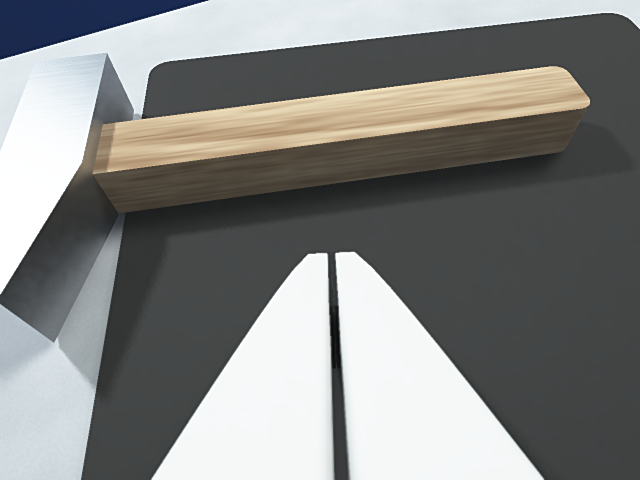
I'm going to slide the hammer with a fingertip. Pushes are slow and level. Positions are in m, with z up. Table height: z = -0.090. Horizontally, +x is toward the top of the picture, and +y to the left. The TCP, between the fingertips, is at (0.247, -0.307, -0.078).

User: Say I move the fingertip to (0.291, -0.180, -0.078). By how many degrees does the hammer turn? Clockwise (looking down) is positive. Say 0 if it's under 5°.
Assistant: 42

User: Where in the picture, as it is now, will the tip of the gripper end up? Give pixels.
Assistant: (6, 187)

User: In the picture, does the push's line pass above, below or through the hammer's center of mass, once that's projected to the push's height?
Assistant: Below it

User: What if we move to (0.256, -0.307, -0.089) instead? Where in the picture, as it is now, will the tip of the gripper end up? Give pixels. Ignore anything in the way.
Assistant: (332, 270)

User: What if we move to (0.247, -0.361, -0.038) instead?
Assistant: (544, 190)
